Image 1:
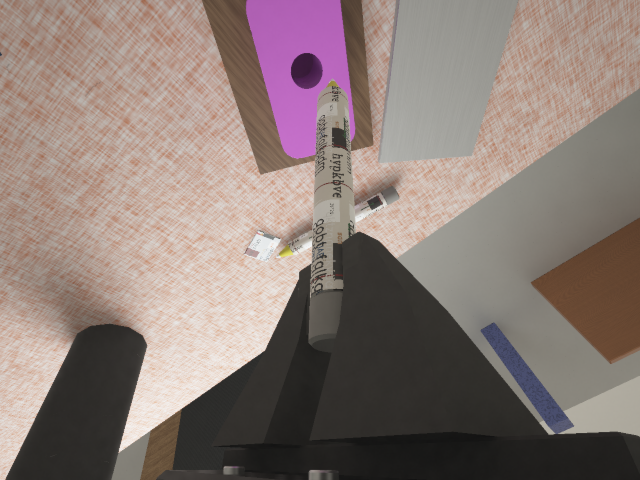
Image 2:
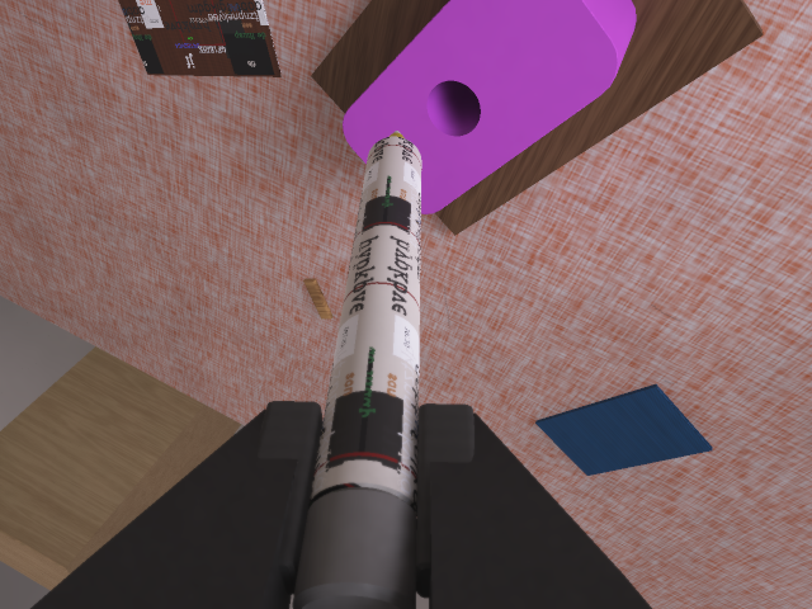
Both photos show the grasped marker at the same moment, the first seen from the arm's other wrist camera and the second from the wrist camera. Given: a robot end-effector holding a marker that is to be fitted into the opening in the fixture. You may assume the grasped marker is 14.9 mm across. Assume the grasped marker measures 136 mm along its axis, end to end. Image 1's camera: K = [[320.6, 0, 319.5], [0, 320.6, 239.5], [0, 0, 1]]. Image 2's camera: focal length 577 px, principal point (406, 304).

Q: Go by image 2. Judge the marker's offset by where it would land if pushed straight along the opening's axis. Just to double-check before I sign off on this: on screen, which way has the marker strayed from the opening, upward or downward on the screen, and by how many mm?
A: Upward, 5.7 mm

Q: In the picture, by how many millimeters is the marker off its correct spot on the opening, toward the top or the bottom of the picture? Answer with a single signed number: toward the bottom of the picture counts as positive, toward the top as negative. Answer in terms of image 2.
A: -5.7 mm

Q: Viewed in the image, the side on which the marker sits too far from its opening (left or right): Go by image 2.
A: Left

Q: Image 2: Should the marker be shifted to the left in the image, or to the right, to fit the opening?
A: It should be shifted to the right.

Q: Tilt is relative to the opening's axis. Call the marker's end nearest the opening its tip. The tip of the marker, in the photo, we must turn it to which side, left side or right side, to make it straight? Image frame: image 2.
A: right

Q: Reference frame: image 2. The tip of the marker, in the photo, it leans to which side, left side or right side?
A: left
